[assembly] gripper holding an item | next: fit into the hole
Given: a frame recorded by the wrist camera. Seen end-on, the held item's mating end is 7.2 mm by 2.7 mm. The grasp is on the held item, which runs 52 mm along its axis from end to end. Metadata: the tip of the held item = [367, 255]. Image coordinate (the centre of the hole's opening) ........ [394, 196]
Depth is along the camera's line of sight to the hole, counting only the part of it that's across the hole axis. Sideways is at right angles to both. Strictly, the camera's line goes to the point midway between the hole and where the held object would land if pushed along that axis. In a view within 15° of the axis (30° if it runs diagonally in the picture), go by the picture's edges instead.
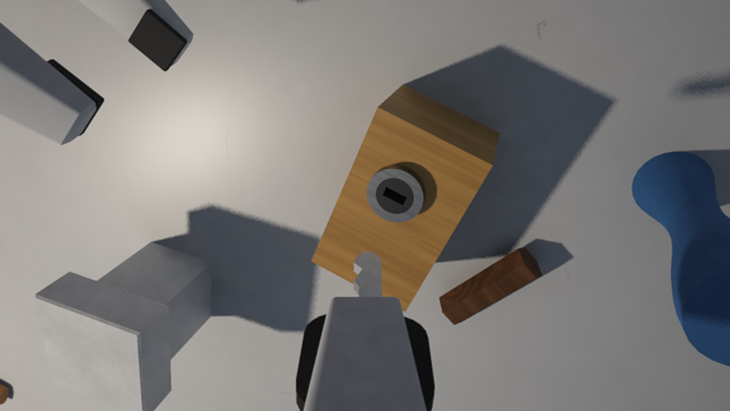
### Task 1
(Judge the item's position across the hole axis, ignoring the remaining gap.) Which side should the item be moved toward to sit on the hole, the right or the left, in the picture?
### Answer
left
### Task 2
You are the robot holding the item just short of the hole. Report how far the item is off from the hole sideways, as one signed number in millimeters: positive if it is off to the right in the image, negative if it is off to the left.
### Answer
+2.1 mm
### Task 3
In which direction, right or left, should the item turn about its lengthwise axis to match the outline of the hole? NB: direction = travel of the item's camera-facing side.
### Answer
right
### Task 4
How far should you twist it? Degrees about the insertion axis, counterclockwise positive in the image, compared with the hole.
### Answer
-20
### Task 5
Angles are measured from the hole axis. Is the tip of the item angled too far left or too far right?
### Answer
Too far left
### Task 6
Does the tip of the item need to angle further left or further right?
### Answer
Further right
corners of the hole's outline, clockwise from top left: [386, 186], [407, 197], [402, 205], [382, 194]
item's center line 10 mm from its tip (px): [367, 278]
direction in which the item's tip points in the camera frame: [0.02, -0.48, 0.88]
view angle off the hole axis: 27°
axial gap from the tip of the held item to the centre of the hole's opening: 38.7 mm
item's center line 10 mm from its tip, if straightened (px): [356, 275]
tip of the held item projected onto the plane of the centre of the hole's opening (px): [400, 198]
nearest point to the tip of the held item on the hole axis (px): [360, 252]
